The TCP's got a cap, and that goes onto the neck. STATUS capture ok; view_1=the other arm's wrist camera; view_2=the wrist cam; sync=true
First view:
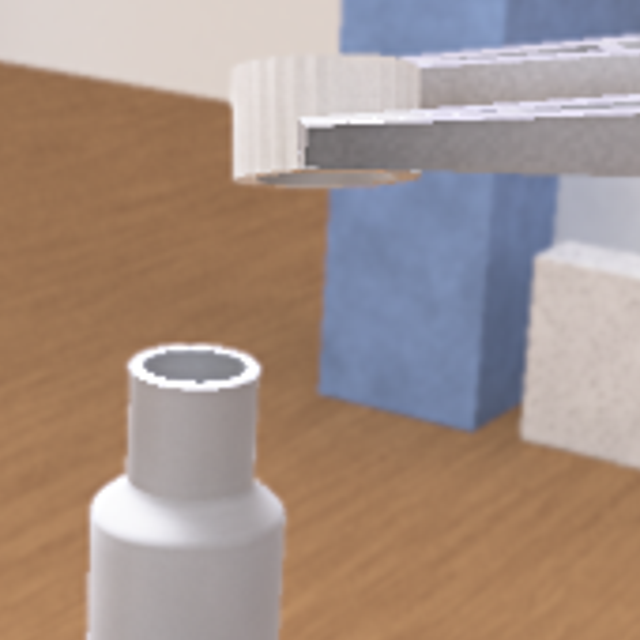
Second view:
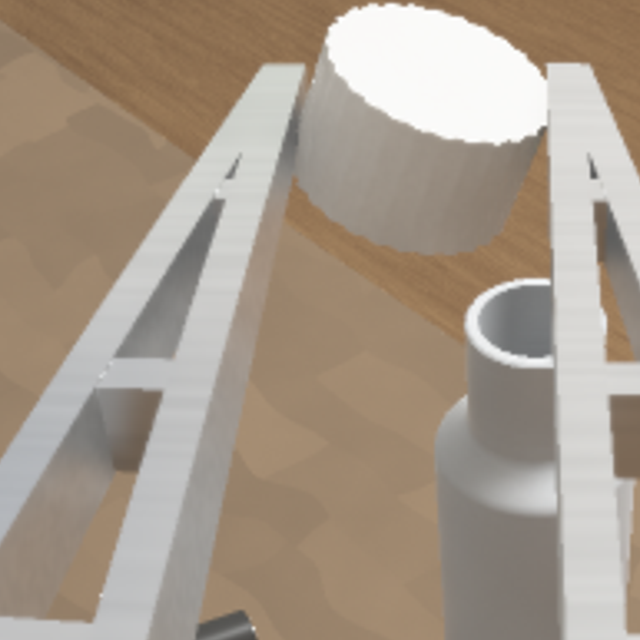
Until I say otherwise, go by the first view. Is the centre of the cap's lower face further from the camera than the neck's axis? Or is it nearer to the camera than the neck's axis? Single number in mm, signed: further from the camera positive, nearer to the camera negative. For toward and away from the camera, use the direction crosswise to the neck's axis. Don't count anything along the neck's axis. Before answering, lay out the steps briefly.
The first view: bottom at [327, 178], neck at [195, 365]
The second view: bottom at [399, 180], neck at [535, 320]
Let g be the gap along the axis, d the offset away from the first view's camera, and s the offset to the right in the first view
s ≈ 15.3 mm
In the first view it looks 23.0 mm out along the axis: 0.95 g + 0.32 d - 0.01 s = 23.0
In the second view it looks -13.5 mm across the axis (right is positive): 0.97 d - 0.22 s = -13.5
Solving: g = 27.9 mm, d = -10.4 mm
Answer: -10.4
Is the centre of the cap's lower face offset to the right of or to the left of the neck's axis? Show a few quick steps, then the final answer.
Bottom at [327, 178], neck at [195, 365]
Gap along the axis ≈ 27.9 mm
Pushed straight on, it lands at [315, 397]
Its miss has a component of 121.3 px to the right
Scale that way ≈ 7.95 px/mm
Offset = 121.3 / 7.95 = 15.3 mm
Answer: right
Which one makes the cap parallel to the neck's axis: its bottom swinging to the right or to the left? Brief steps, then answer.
Bottom at [327, 178]
10 mm back along its center line: [326, 96]
If it were straight, that would be at [332, 97]
The difference has a component of 5.4 px to the left
At about 8.3 px/mm, that's 5.4 / 8.3 = 0.7 mm
Its tail end leans asin(0.7 / 10) = 4° that way, so its bottom points to the right
Answer: left
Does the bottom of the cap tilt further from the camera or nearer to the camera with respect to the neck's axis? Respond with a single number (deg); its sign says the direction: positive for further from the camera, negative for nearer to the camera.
-19
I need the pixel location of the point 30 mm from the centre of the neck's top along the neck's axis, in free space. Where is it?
[204, 137]
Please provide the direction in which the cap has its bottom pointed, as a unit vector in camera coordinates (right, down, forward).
[0.02, 1.00, -0.10]
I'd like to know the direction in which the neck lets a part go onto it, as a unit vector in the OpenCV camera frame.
[-0.07, 0.97, 0.23]
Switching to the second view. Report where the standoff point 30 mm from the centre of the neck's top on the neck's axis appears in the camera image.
[536, 98]
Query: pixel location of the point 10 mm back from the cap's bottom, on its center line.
[430, 99]
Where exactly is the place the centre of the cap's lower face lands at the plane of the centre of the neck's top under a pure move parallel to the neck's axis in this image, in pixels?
[412, 390]
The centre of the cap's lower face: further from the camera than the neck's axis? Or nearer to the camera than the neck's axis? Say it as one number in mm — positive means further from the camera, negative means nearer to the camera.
-11.8
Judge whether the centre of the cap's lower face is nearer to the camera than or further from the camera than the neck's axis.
nearer
